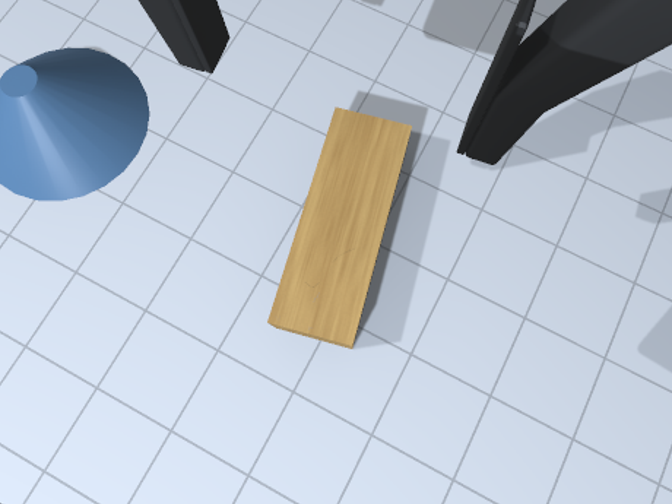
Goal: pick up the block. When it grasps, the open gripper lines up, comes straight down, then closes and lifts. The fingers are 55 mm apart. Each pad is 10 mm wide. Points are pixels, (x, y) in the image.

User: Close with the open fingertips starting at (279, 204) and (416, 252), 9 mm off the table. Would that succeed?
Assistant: Yes.
